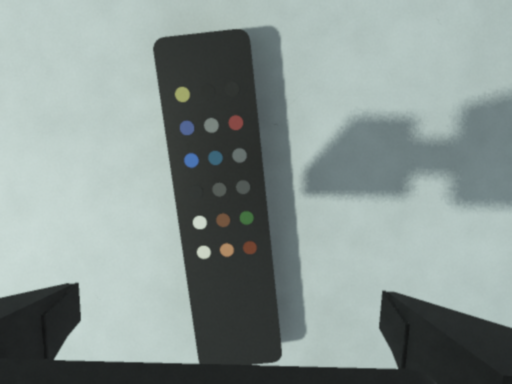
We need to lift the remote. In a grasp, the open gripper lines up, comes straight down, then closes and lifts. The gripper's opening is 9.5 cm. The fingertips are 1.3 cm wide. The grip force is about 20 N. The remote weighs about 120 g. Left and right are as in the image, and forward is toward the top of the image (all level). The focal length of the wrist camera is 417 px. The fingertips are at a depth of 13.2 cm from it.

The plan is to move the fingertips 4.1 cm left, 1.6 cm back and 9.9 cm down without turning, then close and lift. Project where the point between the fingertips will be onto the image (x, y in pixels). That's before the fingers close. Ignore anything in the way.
(168, 249)

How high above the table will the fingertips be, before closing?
0.3 cm

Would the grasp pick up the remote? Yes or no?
No
